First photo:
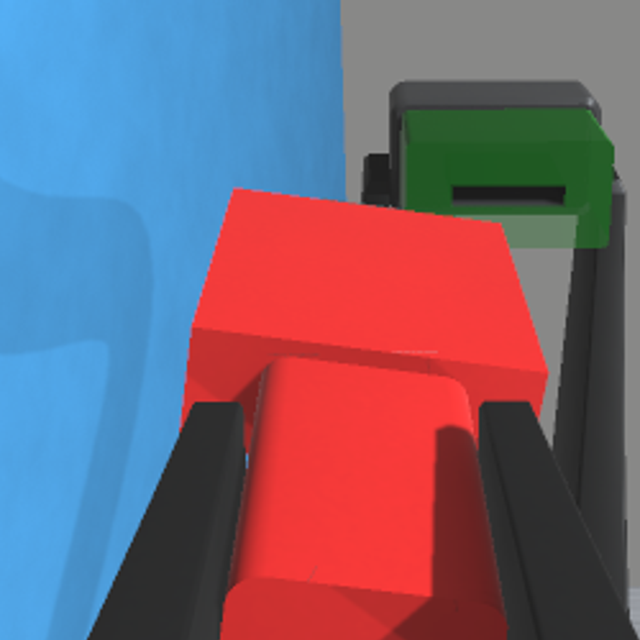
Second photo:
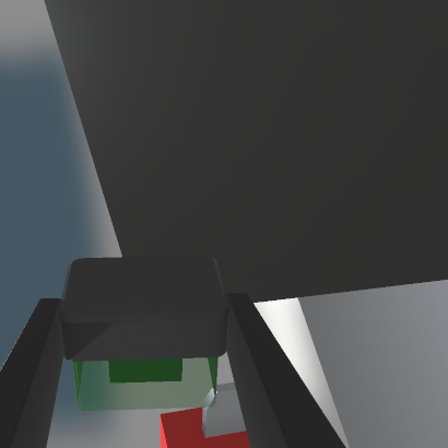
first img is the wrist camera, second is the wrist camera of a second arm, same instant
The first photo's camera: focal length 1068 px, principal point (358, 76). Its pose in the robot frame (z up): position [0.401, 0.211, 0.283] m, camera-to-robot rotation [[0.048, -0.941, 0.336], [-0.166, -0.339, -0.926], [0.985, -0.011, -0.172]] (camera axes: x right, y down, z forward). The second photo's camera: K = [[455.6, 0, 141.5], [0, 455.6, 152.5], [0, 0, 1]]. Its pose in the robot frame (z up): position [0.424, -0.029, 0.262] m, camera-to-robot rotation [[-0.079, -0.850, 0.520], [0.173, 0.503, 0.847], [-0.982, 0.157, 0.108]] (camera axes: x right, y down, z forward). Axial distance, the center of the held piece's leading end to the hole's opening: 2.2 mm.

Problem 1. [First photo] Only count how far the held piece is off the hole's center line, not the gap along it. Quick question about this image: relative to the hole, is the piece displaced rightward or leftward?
It's displaced leftward.
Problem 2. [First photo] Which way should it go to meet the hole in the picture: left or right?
Right
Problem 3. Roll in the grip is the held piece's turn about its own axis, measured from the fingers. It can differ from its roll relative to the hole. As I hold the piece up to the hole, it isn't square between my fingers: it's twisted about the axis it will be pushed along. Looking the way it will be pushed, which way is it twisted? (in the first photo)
Clockwise
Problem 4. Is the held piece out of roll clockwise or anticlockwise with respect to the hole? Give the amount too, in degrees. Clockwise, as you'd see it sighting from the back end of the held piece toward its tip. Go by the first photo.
Clockwise, 9°
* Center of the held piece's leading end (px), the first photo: (360, 209)
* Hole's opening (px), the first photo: (508, 195)
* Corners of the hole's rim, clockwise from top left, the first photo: (452, 186), (565, 185), (564, 205), (451, 206)
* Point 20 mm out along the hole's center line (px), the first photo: (532, 263)
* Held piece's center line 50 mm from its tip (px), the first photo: (361, 445)
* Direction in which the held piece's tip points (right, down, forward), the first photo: [0.00, -0.27, 0.96]
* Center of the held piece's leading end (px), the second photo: (239, 384)
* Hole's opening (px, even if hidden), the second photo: (145, 376)
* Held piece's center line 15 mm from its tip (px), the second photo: (234, 433)
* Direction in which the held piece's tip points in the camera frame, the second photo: [-0.02, -0.92, -0.39]
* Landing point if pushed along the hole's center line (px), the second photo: (239, 377)
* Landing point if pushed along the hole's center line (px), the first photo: (360, 203)
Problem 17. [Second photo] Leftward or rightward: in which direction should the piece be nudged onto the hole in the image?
Leftward
